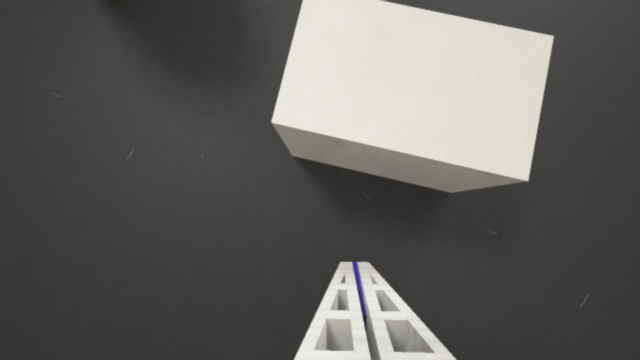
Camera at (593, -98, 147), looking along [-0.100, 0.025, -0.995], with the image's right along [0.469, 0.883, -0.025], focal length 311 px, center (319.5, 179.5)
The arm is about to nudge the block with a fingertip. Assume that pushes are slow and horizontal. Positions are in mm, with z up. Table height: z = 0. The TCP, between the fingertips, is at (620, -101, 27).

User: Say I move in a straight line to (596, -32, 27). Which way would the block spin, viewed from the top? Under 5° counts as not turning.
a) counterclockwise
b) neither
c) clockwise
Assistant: a

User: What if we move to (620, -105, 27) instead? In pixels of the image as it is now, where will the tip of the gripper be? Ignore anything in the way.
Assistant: (344, 282)

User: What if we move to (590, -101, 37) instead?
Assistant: (315, 206)
